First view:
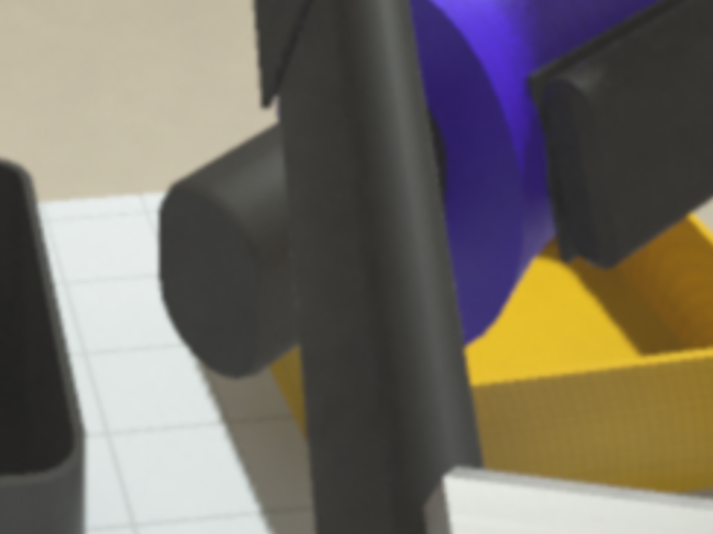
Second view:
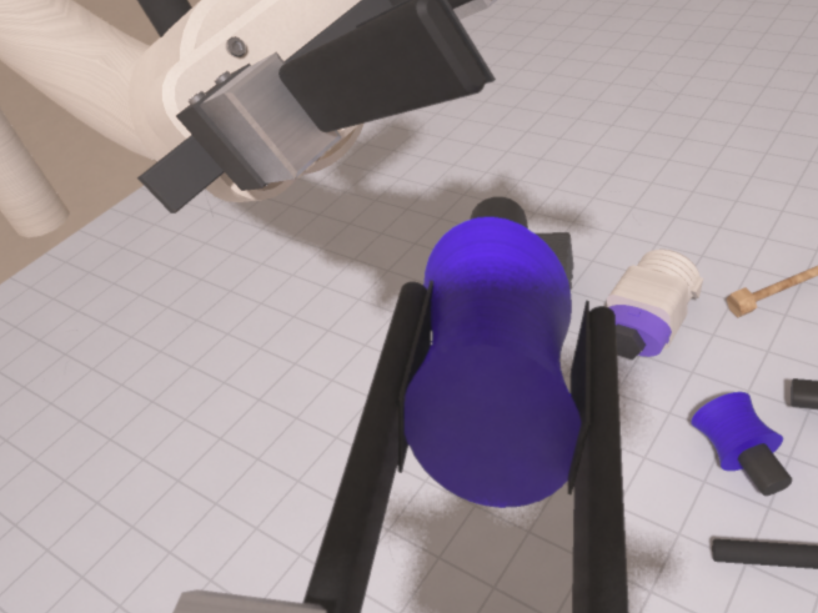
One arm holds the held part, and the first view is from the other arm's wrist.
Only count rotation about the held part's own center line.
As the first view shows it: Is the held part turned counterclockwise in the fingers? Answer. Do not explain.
no
